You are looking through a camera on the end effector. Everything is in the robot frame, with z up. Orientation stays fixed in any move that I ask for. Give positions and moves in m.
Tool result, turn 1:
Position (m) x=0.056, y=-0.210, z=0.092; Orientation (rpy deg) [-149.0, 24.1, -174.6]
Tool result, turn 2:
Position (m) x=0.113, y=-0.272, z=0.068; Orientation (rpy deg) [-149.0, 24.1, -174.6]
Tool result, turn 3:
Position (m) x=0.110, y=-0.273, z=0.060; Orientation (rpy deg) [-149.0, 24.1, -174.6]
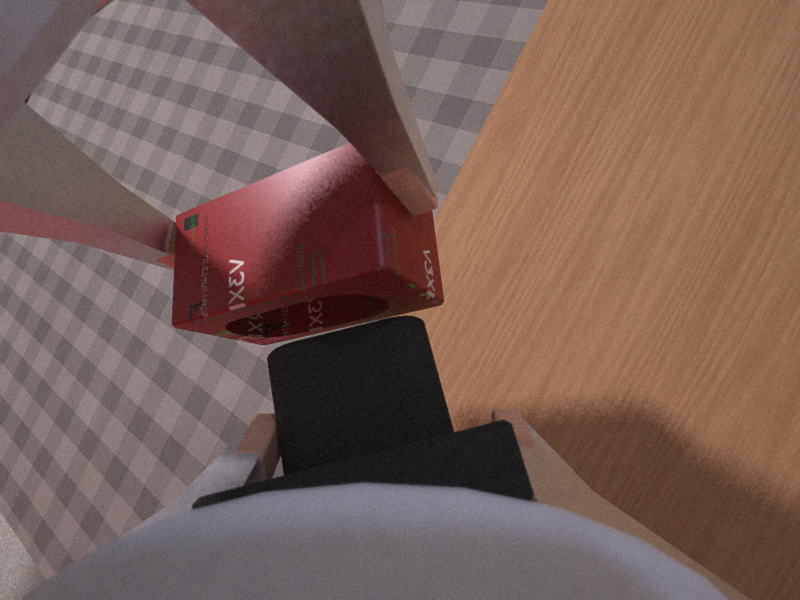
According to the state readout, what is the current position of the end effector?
x=0.110, y=-0.273, z=0.060
